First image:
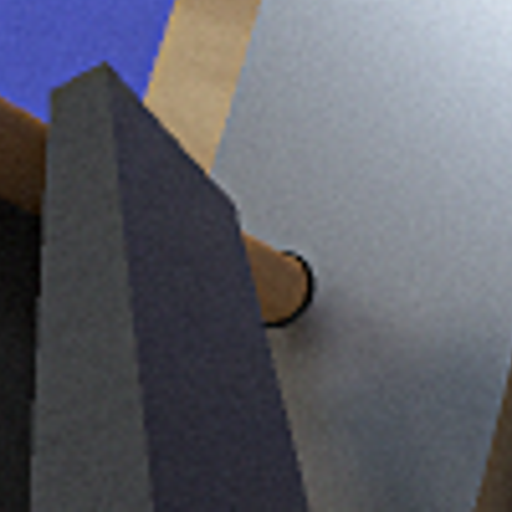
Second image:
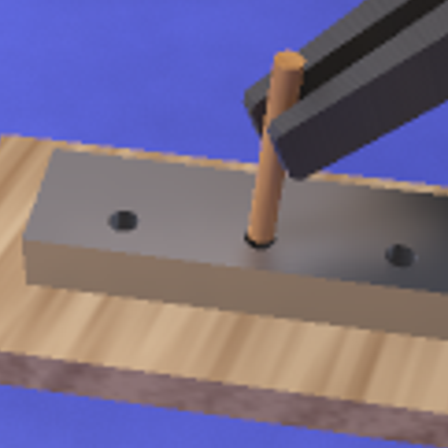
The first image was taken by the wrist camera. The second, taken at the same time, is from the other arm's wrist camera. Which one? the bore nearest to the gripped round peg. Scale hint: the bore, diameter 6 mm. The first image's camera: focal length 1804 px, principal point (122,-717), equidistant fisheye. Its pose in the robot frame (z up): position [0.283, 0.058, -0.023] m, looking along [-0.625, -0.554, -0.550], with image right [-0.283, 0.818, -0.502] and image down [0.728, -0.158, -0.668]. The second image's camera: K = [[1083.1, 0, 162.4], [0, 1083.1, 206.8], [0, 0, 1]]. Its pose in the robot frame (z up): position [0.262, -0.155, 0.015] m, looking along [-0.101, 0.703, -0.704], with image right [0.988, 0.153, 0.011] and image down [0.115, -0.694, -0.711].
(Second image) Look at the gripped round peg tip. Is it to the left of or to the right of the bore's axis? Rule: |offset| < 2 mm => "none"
none

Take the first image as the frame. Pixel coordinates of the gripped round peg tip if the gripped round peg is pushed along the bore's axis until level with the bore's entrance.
(280,291)

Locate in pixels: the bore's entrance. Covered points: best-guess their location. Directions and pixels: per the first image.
(276,290)

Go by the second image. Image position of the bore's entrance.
(260,238)

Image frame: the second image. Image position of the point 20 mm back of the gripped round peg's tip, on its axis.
(273,157)

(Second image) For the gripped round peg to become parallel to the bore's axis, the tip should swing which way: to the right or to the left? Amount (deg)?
2° right

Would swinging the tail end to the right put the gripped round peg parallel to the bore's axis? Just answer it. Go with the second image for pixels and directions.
no

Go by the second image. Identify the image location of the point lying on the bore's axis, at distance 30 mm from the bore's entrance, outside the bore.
(272,121)

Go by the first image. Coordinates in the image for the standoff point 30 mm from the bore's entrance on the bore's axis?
(51,156)

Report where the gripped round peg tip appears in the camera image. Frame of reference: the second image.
(261,233)

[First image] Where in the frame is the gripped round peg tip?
(273,288)

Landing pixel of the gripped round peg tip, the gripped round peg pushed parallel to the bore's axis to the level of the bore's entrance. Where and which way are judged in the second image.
(260,237)

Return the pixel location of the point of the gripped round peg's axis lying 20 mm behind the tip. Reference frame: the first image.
(129,216)
